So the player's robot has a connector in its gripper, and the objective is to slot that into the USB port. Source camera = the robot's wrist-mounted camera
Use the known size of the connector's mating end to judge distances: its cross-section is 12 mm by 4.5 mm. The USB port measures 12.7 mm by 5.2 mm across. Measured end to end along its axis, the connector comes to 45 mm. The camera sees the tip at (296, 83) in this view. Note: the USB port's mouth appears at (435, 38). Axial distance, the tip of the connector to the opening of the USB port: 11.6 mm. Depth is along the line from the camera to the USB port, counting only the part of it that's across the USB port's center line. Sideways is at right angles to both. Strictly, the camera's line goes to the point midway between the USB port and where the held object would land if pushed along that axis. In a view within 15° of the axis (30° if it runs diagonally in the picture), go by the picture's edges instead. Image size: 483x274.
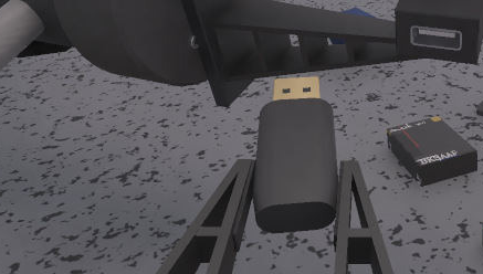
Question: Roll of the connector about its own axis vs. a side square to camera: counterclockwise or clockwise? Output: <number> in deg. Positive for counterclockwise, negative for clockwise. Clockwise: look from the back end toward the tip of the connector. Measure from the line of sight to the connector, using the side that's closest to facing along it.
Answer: +3
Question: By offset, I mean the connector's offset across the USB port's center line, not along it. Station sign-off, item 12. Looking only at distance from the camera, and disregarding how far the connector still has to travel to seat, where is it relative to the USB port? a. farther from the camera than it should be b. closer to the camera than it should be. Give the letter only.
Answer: a
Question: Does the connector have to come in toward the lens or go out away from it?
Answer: in
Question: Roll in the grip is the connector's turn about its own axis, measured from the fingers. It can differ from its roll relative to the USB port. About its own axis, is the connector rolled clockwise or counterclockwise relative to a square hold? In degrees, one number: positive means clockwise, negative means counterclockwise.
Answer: 0
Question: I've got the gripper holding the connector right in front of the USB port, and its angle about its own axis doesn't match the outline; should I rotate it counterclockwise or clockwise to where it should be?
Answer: Rotate it 4° counterclockwise.
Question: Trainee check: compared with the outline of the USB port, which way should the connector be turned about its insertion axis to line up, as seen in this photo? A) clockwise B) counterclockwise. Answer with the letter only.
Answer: B
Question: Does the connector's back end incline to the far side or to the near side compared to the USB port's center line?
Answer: near side
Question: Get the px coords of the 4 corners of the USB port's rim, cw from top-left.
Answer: (412, 27), (460, 32), (459, 48), (412, 43)
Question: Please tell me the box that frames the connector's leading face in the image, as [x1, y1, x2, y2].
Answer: [273, 75, 319, 91]
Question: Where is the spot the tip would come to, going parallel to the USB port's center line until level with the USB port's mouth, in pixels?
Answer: (312, 58)
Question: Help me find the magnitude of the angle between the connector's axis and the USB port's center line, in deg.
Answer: 22
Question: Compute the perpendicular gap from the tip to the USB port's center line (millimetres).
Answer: 38.1
